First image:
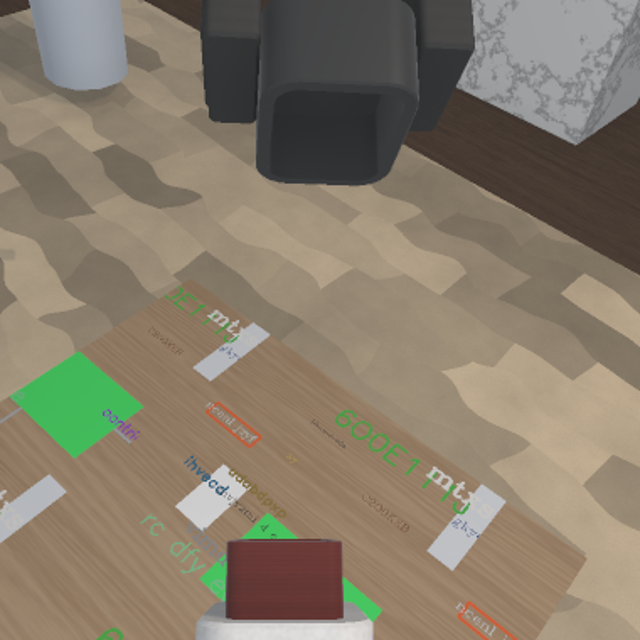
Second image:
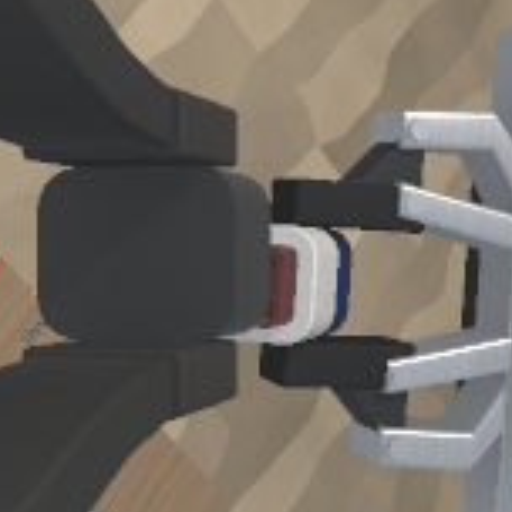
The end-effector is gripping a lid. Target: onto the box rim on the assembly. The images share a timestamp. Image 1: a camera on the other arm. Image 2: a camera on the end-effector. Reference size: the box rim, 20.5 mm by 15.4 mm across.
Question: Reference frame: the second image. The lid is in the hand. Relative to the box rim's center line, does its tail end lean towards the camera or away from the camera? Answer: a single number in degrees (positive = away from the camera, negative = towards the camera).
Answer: 0
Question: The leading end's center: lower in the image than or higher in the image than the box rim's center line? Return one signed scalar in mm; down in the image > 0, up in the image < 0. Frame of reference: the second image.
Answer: -5.0
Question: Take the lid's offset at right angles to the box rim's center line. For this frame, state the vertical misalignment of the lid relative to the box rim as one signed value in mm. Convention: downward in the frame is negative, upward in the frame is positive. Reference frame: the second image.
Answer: +5.0 mm
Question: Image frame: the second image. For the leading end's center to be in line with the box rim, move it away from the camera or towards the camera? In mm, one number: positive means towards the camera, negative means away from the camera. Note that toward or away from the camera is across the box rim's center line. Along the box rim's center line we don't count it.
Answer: -14.7
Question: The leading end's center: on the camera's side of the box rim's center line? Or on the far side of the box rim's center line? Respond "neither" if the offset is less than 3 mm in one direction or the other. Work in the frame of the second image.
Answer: Camera's side
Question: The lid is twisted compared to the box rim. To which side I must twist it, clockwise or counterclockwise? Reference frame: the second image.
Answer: Clockwise
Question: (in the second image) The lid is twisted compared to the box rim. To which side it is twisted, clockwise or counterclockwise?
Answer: Counterclockwise
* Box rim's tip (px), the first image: (284, 540)
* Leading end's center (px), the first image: (331, 140)
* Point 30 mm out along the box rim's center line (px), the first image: (284, 339)
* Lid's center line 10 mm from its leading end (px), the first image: (330, 80)
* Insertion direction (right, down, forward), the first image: [0.00, 0.97, -0.24]
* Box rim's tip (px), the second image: (228, 283)
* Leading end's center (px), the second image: (178, 253)
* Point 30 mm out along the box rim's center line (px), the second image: (160, 288)
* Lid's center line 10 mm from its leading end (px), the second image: (145, 253)
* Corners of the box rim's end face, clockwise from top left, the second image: (179, 238), (283, 245), (277, 329), (174, 320)
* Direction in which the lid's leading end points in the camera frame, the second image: [0.24, 0.00, 0.97]
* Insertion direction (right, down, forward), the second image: [0.24, 0.00, 0.97]
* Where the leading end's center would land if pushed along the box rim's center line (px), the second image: (302, 252)
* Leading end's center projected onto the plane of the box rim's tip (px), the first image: (338, 542)
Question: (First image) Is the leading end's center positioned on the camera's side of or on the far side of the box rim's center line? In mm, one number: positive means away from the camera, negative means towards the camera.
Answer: -13.7
